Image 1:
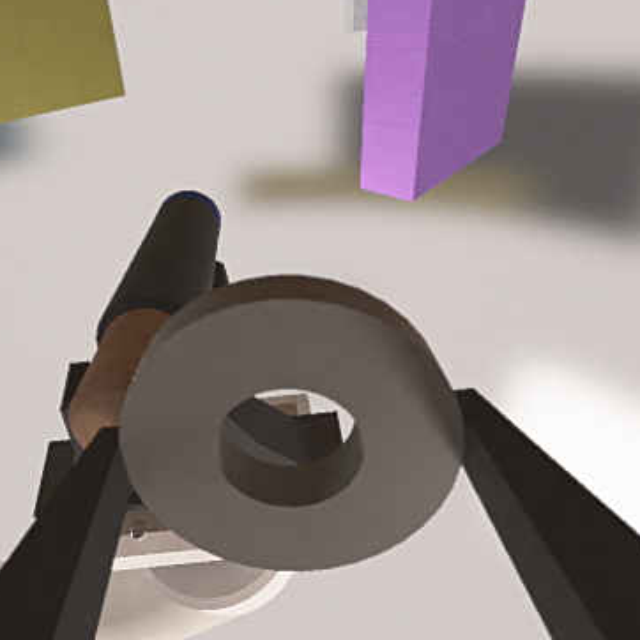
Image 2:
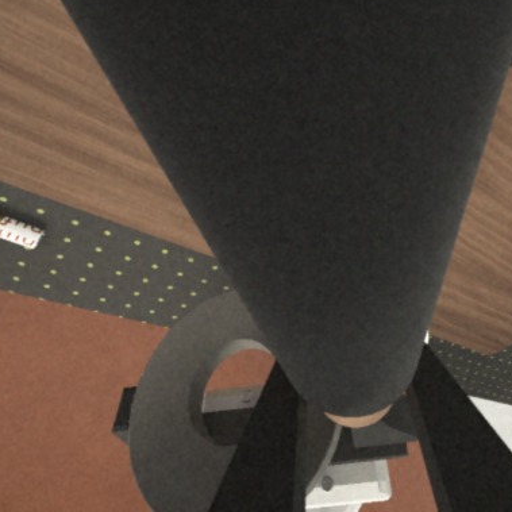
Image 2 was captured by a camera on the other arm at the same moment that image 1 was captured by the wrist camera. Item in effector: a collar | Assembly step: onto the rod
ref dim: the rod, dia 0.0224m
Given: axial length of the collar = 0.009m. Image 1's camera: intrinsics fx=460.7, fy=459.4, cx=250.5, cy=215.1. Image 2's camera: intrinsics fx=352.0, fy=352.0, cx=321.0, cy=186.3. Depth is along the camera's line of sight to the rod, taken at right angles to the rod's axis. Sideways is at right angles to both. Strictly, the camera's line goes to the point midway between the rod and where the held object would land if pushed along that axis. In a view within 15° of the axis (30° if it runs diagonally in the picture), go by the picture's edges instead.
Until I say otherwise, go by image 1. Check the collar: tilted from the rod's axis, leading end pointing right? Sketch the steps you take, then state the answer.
Leading end at [287, 413]
10 mm back along its center line: [288, 455]
If it were straight, that would be at [292, 456]
The difference has a component of 3.8 px left
At about 5.85 px/mm, that's 3.8 / 5.85 = 0.6 mm
Its rear end leans asin(0.6 / 10) = 3° that way, so its leading end points right
=> Yes

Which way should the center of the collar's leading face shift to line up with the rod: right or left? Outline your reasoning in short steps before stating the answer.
Leading end at [287, 413], rod at [122, 428]
Gap along the axis ≈ 2.1 mm
Pushed straight on, it lands at [286, 405]
Its miss has a component of 160.5 px right
Scale that way ≈ 5.12 px/mm
Offset = 160.5 / 5.12 = 31.3 mm
=> Left

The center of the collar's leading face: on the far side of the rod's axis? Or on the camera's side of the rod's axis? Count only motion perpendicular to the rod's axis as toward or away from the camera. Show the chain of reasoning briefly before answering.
Image 1: leading end at [287, 413], rod at [122, 428]
Image 2: leading end at [234, 387], rod at [353, 377]
Let g be the gap along the axis, d the offset away from image 1's camera, and s the offset to the right in image 1
s ≈ 31.3 mm
In image 1 it looks -9.3 mm out along the axis: 0.72 g + 0.68 d - 0.15 s = -9.3
In image 2 it looks -0.8 mm out along the axis: 0.25 g + 0.94 d + 0.23 s = -0.8
Solving: g = 2.2 mm, d = -9.1 mm
=> Camera's side
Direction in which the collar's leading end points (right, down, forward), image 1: [0.05, -0.32, 0.95]
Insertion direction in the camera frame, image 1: [-0.02, -0.33, 0.94]
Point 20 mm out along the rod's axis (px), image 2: [356, 396]
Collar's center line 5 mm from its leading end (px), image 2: [240, 392]
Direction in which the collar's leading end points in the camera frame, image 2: [-0.16, -0.65, -0.74]
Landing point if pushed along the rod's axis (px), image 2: [231, 385]
